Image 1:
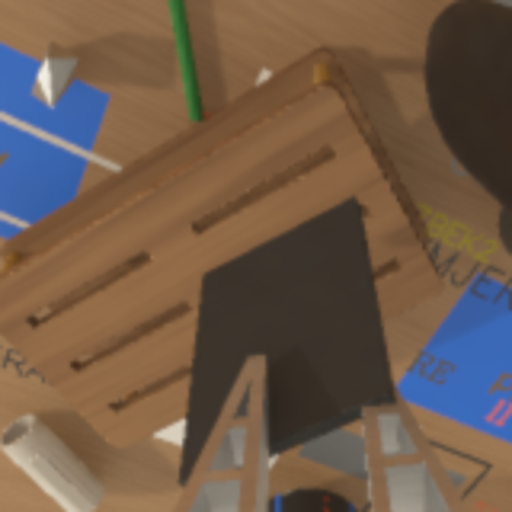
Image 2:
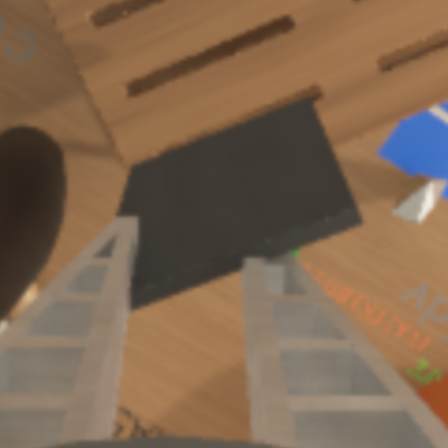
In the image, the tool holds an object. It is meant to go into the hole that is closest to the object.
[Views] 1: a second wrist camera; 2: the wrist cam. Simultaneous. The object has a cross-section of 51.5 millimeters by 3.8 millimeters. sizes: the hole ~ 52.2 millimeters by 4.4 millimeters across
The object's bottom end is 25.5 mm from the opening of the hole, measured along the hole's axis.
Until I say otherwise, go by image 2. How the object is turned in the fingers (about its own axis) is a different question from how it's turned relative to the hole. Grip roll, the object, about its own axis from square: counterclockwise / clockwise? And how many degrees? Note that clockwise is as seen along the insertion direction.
23 deg counterclockwise
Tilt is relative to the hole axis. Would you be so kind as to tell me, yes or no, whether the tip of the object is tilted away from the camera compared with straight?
Yes
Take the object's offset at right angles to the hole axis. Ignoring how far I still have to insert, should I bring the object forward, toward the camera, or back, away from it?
I should bring it back.
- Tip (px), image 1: [279, 240]
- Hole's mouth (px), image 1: [261, 191]
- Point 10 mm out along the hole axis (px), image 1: [261, 205]
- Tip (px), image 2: [222, 136]
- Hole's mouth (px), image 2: [238, 125]
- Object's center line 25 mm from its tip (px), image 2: [222, 164]
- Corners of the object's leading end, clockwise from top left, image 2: [131, 165], [309, 94], [314, 107], [136, 177]
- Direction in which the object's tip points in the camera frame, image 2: [-0.01, -0.28, 0.96]
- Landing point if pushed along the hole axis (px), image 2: [220, 110]
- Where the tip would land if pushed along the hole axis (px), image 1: [280, 203]
